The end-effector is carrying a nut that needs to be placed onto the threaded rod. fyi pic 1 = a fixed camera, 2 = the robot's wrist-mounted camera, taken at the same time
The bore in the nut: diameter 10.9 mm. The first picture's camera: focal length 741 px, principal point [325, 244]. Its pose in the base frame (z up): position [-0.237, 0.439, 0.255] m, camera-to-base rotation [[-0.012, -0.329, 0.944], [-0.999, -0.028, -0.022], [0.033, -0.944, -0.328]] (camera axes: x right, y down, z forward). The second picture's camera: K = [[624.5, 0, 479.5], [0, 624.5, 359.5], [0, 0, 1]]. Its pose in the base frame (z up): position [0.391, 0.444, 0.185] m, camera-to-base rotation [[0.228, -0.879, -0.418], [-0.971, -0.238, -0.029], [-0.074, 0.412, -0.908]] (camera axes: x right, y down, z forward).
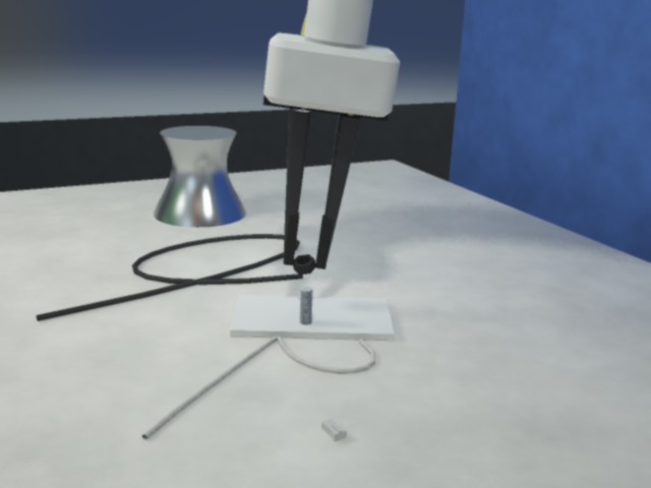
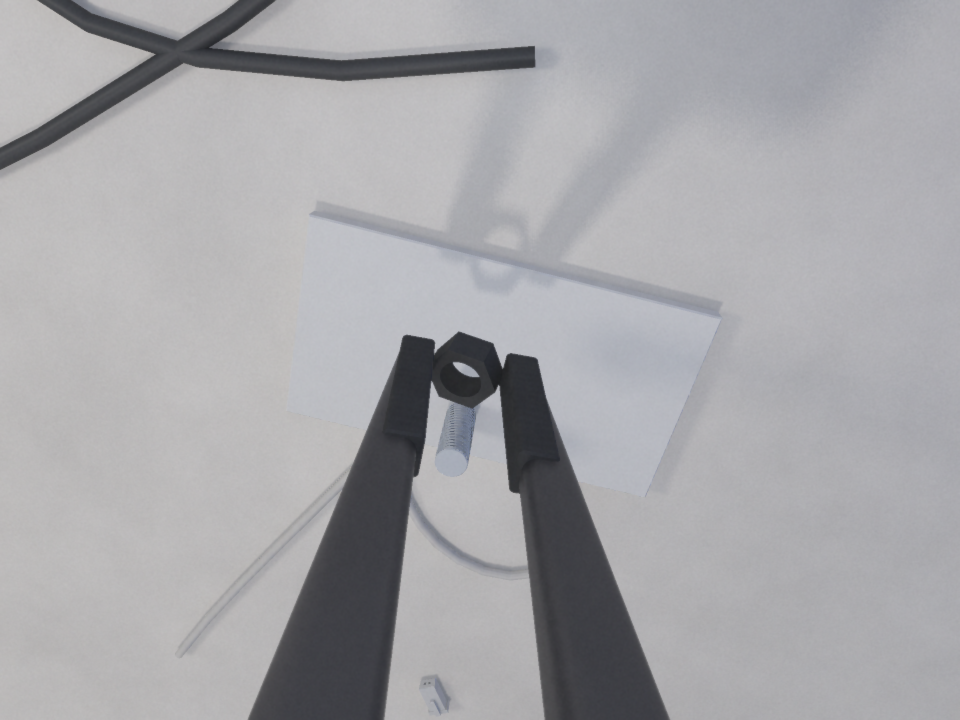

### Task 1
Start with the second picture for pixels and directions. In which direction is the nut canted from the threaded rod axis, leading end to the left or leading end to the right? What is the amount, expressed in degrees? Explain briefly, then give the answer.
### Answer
Leading end at [470, 360]
10 mm back along its center line: [458, 383]
If it were straight, that would be at [467, 377]
The difference has a component of 7.5 px to the left
At about 4.07 px/mm, that's 7.5 / 4.07 = 1.8 mm
Its tail end leans asin(1.8 / 10) = 10° that way, so its leading end points to the right
So: 10° right
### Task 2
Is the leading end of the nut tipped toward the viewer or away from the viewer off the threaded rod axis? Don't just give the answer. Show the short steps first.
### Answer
Leading end at [470, 360]
10 mm back along its center line: [458, 383]
If it were straight, that would be at [467, 377]
The difference has a component of 9.1 px away from the viewer
At about 3.63 px/mm, that's 9.1 / 3.63 = 2.5 mm
Its tail end leans asin(2.5 / 10) = 14° that way, so its leading end points toward the viewer
So: Toward
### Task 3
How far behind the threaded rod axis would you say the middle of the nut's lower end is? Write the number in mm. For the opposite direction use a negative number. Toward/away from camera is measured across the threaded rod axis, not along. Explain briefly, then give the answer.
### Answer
The second picture: leading end at [470, 360], threaded rod at [451, 463]
The first picture: leading end at [305, 268], threaded rod at [306, 288]
Let g be the gap along the axis, d the offset away from the second picture's camera, and s the offset to the right in the second picture
s ≈ -0.4 mm
In the second picture it looks -26.8 mm out along the axis: 0.57 g + 0.82 d = -26.8
In the first picture it looks 16.0 mm out along the axis: 0.92 g - 0.38 d + 0.01 s = 16.0
Solving: g = 3.0 mm, d = -34.8 mm
So: -34.8
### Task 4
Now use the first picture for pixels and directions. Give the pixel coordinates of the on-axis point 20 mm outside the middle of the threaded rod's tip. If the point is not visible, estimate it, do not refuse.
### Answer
[307, 264]
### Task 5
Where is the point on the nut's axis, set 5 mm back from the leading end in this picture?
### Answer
[304, 263]
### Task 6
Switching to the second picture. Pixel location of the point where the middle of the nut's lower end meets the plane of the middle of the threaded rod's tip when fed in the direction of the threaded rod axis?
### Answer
[471, 355]
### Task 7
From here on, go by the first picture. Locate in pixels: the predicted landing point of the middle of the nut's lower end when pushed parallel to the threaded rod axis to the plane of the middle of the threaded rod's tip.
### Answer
[305, 272]
